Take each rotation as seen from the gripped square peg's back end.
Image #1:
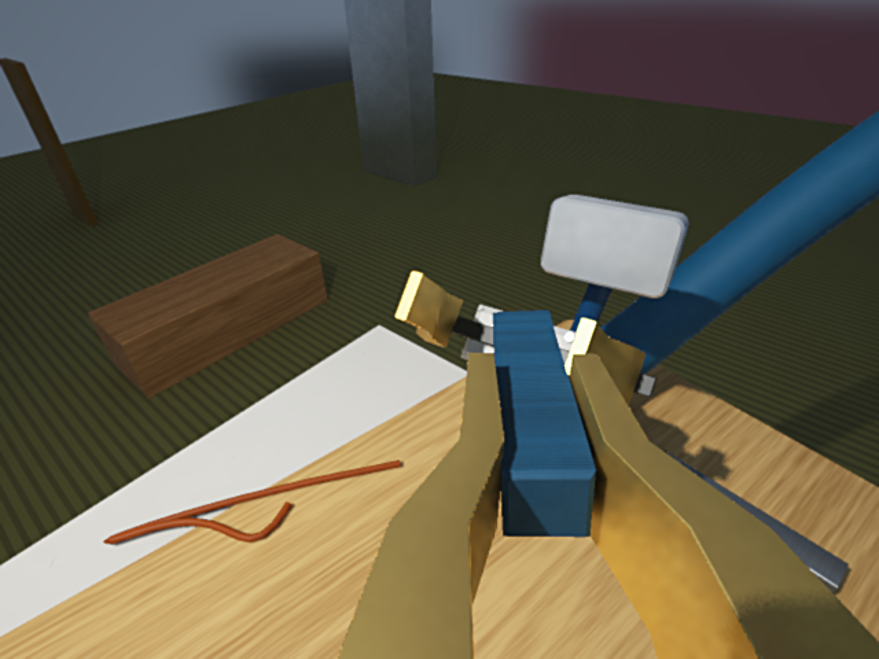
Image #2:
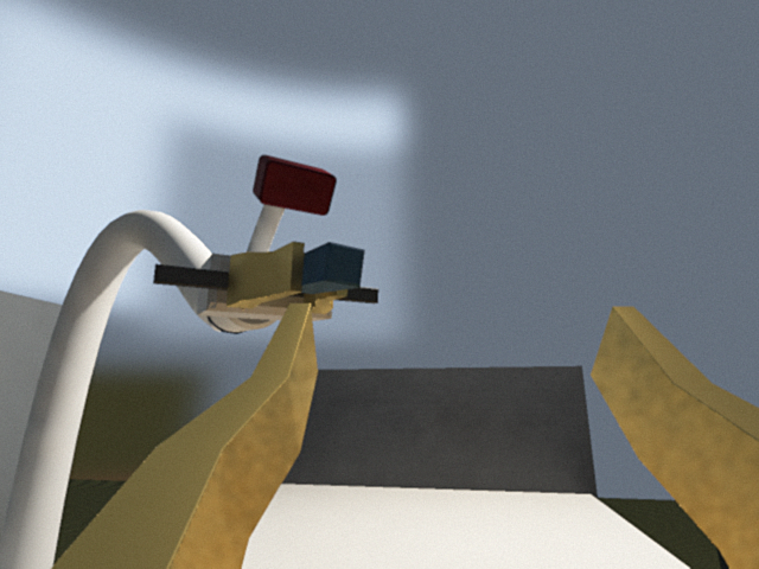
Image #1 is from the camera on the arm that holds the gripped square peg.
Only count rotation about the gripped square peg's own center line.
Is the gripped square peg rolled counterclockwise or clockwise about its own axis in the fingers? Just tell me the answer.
counterclockwise

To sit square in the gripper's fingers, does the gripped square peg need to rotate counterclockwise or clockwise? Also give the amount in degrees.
4° clockwise
